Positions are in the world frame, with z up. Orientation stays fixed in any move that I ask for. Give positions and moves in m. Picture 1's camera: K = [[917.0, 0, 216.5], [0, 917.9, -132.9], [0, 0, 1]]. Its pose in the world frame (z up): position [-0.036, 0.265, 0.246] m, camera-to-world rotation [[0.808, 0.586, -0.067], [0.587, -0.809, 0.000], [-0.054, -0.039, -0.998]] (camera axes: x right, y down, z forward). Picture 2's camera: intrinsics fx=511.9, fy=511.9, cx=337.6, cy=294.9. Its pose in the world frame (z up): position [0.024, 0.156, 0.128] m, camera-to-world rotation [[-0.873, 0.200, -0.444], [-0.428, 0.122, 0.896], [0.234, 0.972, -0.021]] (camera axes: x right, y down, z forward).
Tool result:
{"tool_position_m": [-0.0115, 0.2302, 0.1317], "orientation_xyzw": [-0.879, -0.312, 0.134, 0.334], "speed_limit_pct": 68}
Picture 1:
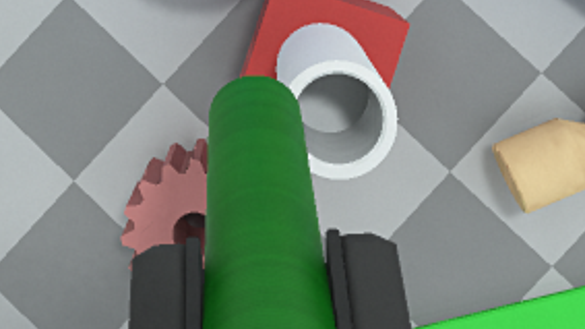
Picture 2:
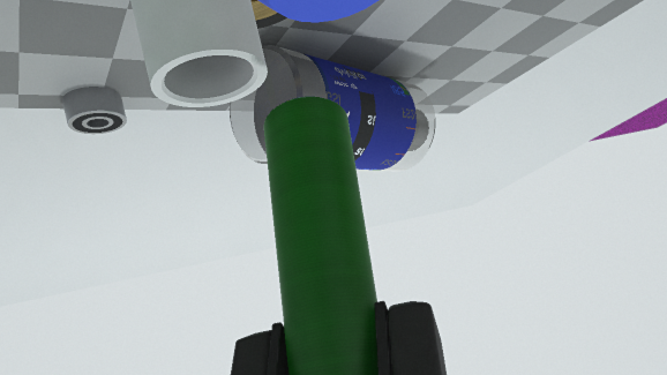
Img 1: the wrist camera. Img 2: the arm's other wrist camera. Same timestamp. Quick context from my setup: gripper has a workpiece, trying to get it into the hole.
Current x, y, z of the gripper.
[-0.0115, 0.2302, 0.1317]
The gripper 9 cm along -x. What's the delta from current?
[-0.0900, 0.0000, 0.0000]
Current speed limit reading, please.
68%
